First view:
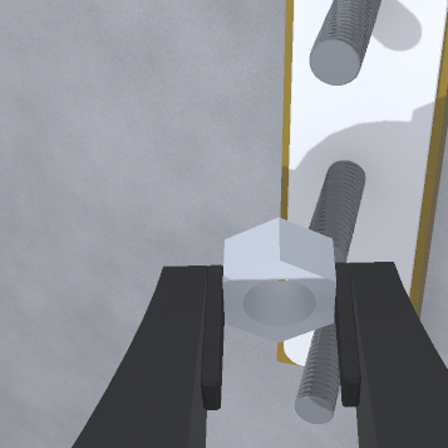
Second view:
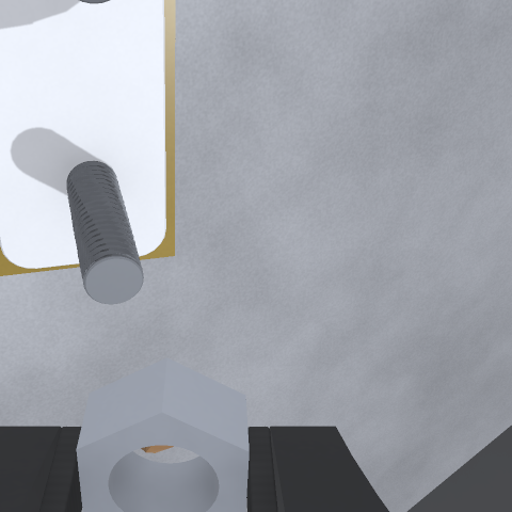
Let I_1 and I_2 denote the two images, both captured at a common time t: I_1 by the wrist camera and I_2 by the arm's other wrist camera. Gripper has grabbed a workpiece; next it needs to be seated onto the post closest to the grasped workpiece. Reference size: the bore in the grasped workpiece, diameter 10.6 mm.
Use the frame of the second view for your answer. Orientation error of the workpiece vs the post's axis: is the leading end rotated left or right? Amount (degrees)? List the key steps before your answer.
Leading end at (168, 426)
10 mm back along its center line: (162, 498)
If it were straight, that would be at (188, 505)
The difference has a component of 23.6 px left
At about 10.62 px/mm, that's 23.6 / 10.62 = 2.2 mm
Its back end leans asin(2.2 / 10) = 13° that way, so its leading end points right
Answer: 13° right
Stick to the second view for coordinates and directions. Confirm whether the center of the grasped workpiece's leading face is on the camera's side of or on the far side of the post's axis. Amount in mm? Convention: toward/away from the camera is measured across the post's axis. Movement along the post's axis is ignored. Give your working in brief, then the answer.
The second view: leading end at (168, 426), post at (114, 281)
The first view: leading end at (278, 258), post at (334, 63)
Let g be the gap along the axis, d the offset away from the second view's camera, and s the offset to the right in the second view
s ≈ 2.4 mm
In the second view it looks 16.2 mm out along the axis: 0.62 g + 0.79 d - 0.01 s = 16.2
In the first view it looks 30.6 mm out along the axis: 0.49 g - 0.8 d + 0.34 s = 30.6
Solving: g = 41.3 mm, d = -11.9 mm
Answer: 11.9 mm to the camera's side
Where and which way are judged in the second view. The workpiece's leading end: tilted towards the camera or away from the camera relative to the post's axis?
away
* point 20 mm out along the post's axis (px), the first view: (313, 119)
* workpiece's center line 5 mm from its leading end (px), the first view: (279, 284)
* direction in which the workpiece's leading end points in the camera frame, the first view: [-0.01, -0.62, 0.78]
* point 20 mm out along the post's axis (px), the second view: (134, 368)
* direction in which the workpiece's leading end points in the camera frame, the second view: [0.00, -0.51, 0.86]
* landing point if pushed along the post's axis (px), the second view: (114, 217)
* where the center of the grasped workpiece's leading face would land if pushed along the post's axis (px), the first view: (327, 118)
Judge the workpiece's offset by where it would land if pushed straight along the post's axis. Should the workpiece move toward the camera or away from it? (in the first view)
toward
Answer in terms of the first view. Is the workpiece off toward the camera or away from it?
away
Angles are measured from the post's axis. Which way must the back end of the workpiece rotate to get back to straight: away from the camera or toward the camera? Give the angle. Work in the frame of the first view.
Toward the camera, 4°
